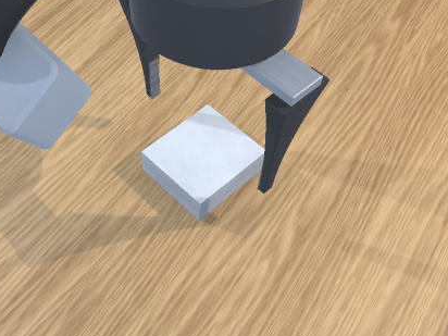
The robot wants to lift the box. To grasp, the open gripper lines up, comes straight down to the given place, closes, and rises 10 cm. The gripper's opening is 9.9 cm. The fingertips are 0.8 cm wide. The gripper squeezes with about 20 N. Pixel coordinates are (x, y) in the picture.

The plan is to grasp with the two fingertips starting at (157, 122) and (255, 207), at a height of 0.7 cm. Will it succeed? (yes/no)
yes
